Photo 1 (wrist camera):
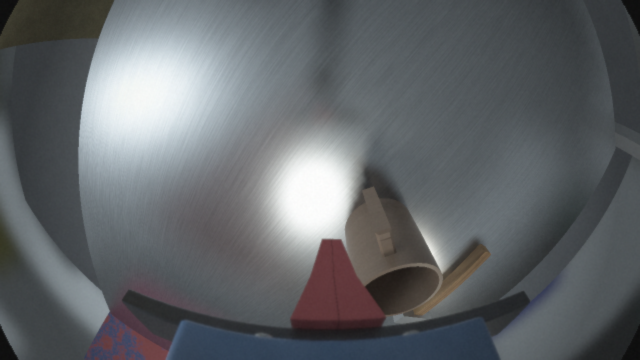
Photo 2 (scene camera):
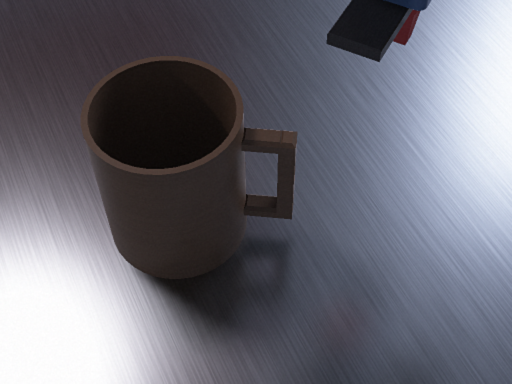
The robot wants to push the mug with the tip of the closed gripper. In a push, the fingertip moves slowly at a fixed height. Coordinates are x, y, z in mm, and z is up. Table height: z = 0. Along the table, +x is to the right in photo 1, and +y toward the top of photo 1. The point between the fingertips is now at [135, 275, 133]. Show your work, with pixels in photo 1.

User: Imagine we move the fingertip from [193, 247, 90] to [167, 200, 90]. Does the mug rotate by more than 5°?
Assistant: Center of mass: [385, 248]
Path: [411, 229] to [366, 275]
Looking along the push, its line passes 34 mm right of the center of mass.
Pushing on the right turns it counterclockwise.
Answer: Yes
